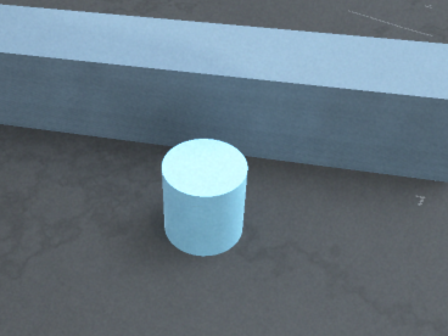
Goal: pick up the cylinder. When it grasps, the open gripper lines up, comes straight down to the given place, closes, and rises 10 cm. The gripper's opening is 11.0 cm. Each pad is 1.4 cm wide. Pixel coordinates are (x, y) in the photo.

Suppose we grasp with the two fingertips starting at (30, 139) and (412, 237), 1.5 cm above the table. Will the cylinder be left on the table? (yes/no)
no
